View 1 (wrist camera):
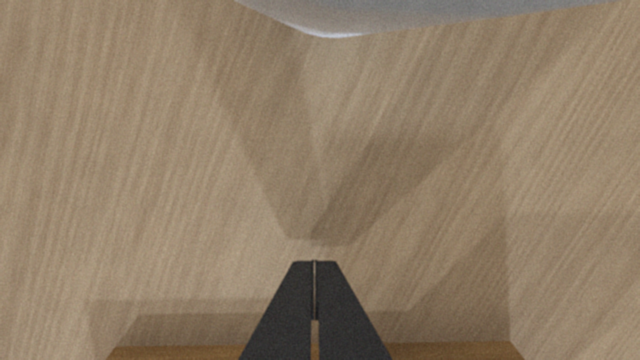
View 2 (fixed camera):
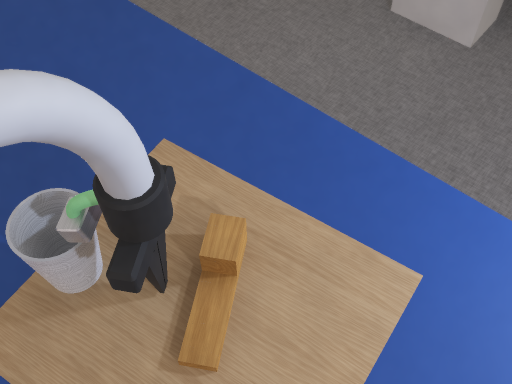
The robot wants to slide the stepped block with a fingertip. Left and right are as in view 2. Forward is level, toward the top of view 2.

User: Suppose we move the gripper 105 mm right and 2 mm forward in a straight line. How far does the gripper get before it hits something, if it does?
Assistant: About 37 mm
